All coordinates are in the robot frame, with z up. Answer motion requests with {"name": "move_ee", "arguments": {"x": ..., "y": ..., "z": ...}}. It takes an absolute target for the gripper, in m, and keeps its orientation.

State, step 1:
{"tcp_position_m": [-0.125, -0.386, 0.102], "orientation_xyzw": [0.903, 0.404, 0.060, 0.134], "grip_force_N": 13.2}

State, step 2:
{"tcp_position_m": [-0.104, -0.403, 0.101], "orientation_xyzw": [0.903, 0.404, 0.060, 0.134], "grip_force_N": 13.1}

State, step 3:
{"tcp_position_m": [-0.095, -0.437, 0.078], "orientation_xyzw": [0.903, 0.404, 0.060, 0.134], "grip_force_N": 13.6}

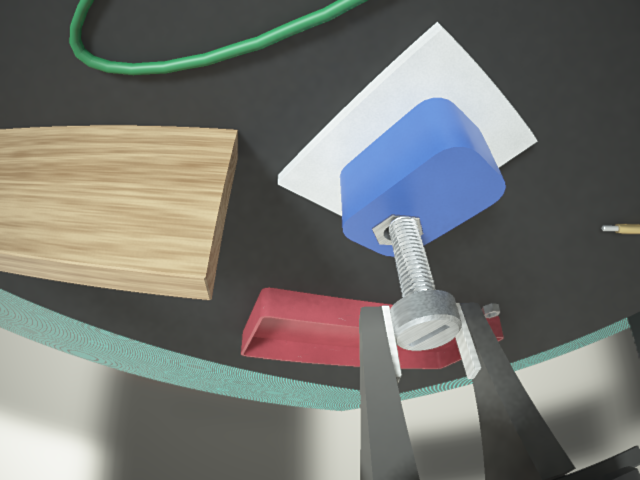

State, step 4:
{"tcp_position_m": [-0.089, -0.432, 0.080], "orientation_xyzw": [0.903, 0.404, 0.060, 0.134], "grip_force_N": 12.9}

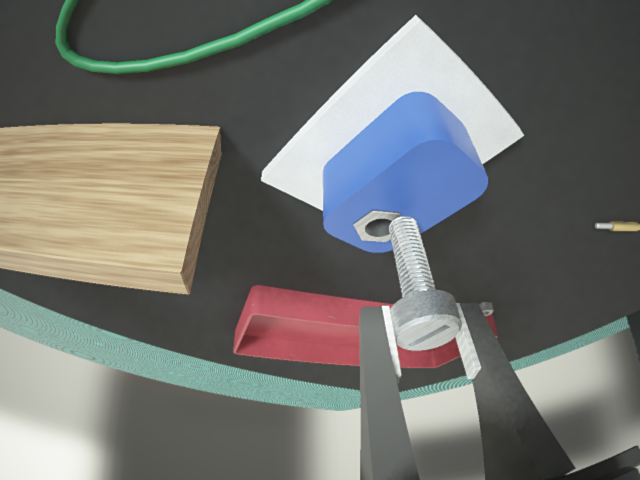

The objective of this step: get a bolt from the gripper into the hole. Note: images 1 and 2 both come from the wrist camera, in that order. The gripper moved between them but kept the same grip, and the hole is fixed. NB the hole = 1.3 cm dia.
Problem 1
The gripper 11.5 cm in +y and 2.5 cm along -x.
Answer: {"name": "move_ee", "arguments": {"x": -0.114, "y": -0.317, "z": 0.080}}

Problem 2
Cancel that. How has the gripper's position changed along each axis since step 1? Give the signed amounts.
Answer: [0.036, -0.046, -0.022]
